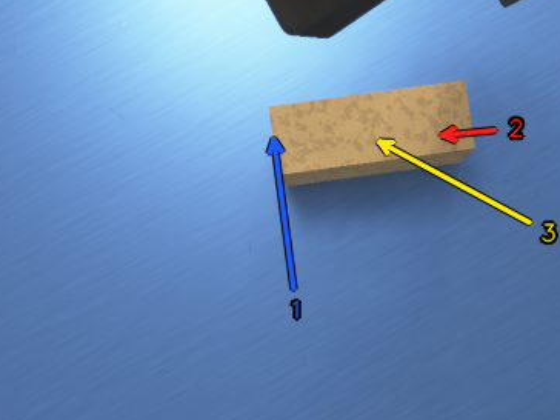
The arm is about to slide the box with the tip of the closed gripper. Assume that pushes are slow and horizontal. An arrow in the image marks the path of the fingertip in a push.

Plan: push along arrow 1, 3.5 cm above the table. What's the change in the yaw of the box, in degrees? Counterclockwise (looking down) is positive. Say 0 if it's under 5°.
-27

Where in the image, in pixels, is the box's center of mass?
(369, 136)

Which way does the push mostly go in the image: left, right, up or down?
up

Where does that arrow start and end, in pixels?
From (293, 288) to (273, 139)
